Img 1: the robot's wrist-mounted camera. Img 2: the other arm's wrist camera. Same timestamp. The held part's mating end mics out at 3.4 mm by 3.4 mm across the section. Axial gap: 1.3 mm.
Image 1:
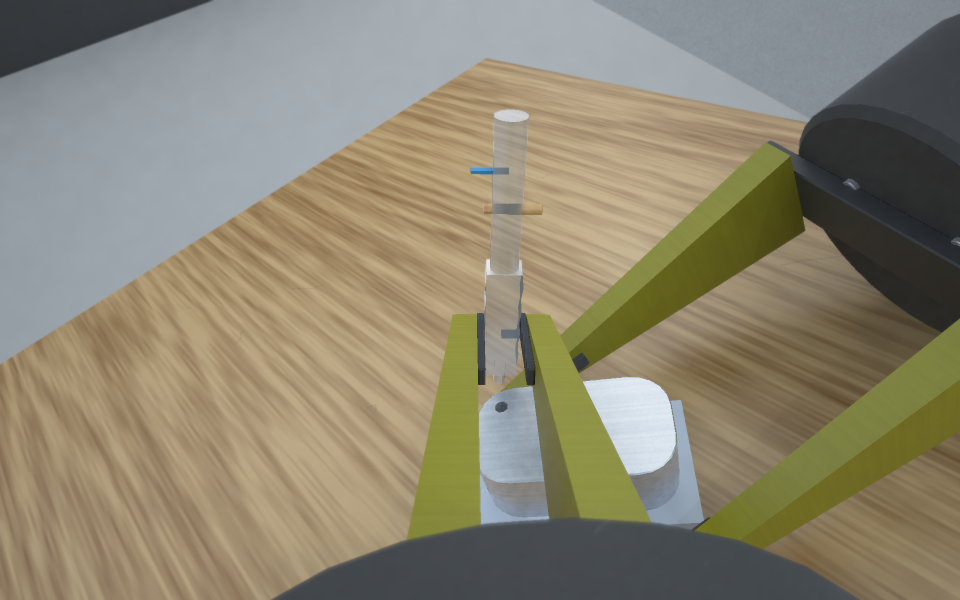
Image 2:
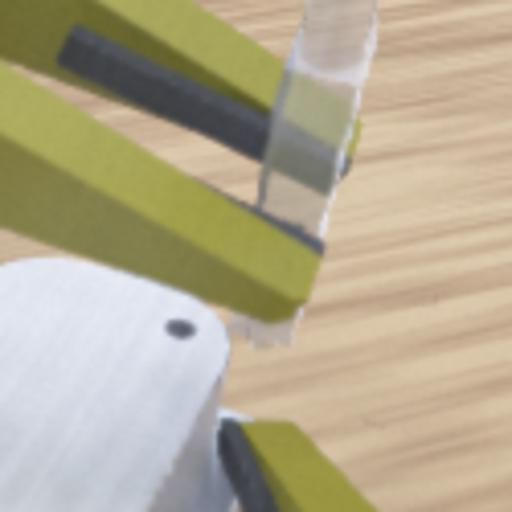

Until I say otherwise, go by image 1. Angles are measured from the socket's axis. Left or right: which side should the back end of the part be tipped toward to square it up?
Left

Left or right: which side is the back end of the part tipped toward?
Right

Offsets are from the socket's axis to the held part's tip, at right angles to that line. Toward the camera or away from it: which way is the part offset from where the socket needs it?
Away
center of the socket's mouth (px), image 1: [501, 406]
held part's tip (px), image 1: [499, 380]
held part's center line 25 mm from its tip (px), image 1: [501, 322]
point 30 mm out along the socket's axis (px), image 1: [476, 341]
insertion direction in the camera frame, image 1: [0.24, 0.71, 0.66]
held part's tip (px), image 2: [261, 339]
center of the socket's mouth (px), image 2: [180, 328]
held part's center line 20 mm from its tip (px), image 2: [288, 225]
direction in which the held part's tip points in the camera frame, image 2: [0.04, 0.58, 0.81]
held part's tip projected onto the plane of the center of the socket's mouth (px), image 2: [259, 348]
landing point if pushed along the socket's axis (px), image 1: [499, 382]

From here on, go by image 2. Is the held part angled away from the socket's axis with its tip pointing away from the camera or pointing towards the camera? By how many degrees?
15° away

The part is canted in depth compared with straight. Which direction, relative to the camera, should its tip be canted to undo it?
Toward the camera
